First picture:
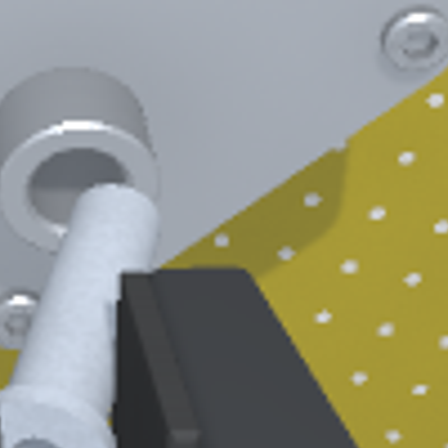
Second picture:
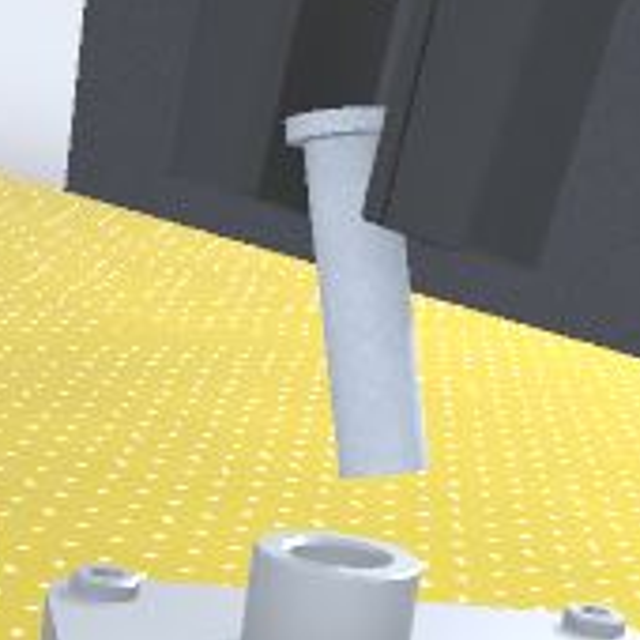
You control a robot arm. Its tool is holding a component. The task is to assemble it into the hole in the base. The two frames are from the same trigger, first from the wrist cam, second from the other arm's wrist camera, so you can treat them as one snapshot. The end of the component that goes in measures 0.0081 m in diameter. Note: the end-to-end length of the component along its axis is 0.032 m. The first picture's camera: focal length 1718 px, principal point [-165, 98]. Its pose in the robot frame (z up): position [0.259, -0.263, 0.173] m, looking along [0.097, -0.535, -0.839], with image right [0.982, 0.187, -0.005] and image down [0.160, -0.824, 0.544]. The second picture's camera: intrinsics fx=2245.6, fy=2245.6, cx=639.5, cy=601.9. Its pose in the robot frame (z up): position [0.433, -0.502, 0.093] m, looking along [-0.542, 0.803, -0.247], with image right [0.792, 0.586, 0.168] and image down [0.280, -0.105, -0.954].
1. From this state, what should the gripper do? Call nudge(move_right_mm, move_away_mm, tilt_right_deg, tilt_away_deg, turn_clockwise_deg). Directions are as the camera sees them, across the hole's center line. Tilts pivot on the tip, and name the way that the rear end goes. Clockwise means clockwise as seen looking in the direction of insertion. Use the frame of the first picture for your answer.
nudge(-2.8, 1.6, 17, 6, 0)
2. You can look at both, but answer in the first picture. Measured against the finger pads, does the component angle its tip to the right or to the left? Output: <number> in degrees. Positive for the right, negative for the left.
18
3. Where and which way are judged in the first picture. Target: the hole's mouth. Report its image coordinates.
[78, 192]
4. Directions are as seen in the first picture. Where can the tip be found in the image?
[116, 222]
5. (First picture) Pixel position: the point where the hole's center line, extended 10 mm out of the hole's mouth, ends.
[91, 258]
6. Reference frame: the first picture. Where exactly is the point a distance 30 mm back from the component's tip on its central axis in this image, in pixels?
[45, 439]
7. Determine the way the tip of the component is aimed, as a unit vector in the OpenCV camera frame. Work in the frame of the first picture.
[0.31, -0.49, 0.82]
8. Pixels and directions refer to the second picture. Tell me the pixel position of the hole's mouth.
[338, 552]
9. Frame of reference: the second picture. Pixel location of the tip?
[384, 474]
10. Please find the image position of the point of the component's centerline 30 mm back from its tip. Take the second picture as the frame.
[348, 142]
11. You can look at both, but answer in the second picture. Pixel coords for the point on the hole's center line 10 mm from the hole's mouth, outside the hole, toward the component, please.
[353, 445]
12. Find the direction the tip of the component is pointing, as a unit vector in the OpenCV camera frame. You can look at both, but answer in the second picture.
[0.10, 0.99, 0.09]
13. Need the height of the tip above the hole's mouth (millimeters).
7.7 mm
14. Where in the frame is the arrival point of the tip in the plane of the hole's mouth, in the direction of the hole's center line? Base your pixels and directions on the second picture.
[372, 555]
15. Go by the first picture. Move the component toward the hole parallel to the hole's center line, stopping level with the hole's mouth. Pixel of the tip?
[105, 173]
